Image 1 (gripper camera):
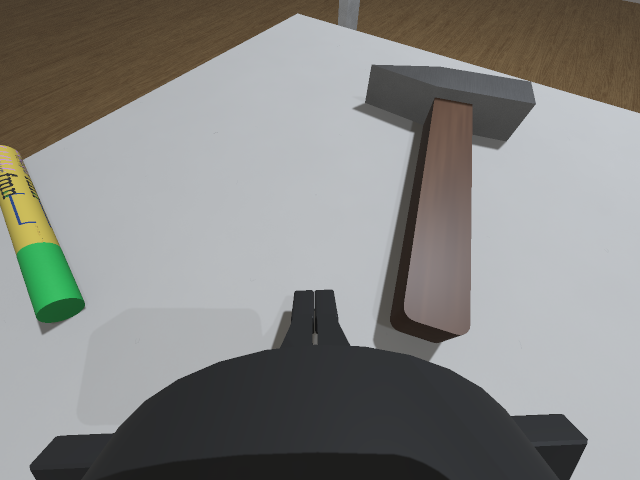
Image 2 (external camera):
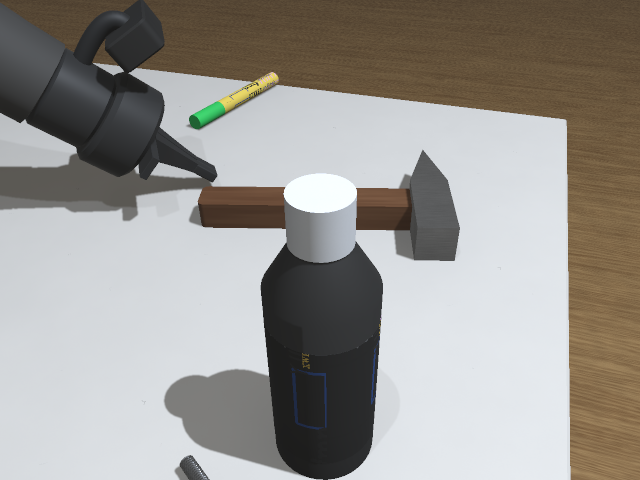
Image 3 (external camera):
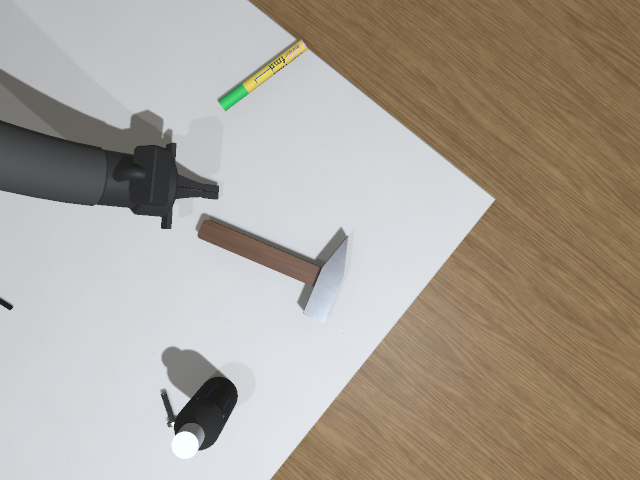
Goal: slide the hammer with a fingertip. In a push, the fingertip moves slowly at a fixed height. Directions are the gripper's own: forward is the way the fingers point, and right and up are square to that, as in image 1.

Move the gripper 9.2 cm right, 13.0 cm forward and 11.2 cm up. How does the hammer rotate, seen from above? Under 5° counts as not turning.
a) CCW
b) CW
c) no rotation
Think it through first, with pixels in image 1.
The push goes from [314, 297] to [420, 94].
In image 1, it goes mostly up.
The center of mass is at [453, 107]. Projected to the push's height, it's at [451, 111].
The push's line passes left of the center of mass.
Pushing up, left of the center of mass, turns it clockwise.
Answer: b
